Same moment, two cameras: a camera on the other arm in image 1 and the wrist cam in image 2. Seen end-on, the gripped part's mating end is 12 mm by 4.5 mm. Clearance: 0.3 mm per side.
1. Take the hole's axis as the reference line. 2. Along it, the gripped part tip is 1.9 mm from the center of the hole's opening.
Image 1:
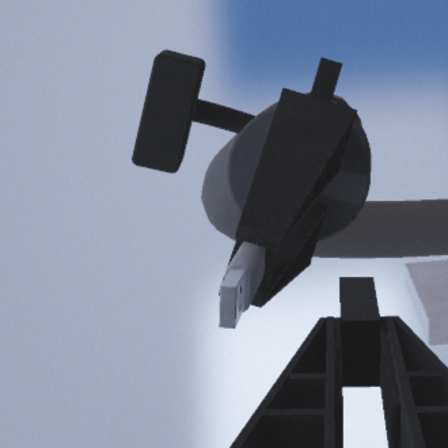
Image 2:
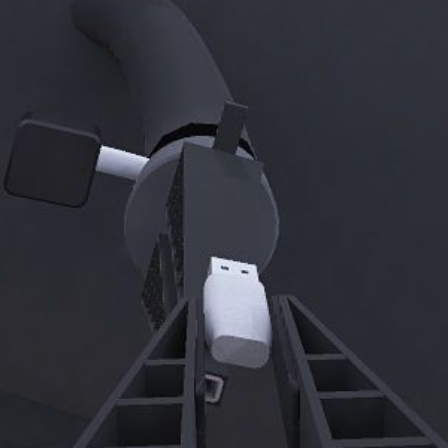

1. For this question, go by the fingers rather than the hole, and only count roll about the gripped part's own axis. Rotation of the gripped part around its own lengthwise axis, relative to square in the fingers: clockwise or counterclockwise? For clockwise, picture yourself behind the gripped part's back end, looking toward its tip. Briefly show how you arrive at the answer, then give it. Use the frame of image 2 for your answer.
Across its tip, its midline runs from (209, 264) to (254, 273)
Square in the fingers, that would run from (208, 269) to (255, 268)
So it's rolled about 13° clockwise
Final answer: Clockwise
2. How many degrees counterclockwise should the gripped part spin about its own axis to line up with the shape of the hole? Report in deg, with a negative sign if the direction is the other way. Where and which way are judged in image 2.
-3
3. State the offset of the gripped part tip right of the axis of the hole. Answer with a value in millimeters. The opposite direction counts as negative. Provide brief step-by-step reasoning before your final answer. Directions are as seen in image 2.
Tip at (231, 268), hole at (194, 384)
Gap along the axis ≈ 1.9 mm
Pushed straight in, it lands at (231, 266)
Its miss has a component of 40.9 px right
Scale that way ≈ 3.78 px/mm
Offset = 40.9 / 3.78 = 10.8 mm
Final answer: +10.8
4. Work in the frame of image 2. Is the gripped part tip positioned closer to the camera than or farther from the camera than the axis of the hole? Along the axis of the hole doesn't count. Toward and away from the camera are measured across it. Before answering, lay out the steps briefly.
Image 2: tip at (231, 268), hole at (194, 384)
Image 1: tip at (227, 307), hole at (356, 306)
Let g be the gap along the axis, d the offset away from image 2's camera, and s the offset to the right in image 2
s ≈ 10.8 mm
In image 2 it looks -28.0 mm out along the axis: 0.48 g + 0.88 d - 0.05 s = -28.0
In image 1 it looks 2.9 mm out along the axis: 0.43 g - 0.34 d - 0.83 s = 2.9
Solving: g = 2.0 mm, d = -32.3 mm
Final answer: Closer
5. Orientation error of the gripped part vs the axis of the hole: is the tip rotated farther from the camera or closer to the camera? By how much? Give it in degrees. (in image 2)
Closer, 4 degrees
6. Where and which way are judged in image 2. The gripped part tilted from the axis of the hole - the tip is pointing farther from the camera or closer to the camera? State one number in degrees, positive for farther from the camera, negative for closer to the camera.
-4
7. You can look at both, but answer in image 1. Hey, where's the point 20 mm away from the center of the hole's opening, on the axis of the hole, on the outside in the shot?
(353, 275)
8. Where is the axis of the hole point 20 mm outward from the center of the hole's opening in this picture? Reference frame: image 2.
(193, 427)
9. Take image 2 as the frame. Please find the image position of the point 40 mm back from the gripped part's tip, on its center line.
(240, 351)
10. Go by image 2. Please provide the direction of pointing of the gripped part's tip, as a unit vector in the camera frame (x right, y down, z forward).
[-0.03, -0.19, 0.98]
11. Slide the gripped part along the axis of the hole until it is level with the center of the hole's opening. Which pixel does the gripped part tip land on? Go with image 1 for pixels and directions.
(226, 310)
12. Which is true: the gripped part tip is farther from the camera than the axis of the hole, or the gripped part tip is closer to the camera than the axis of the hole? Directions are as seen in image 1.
Farther
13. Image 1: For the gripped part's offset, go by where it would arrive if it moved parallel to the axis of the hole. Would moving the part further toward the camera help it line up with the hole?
Yes
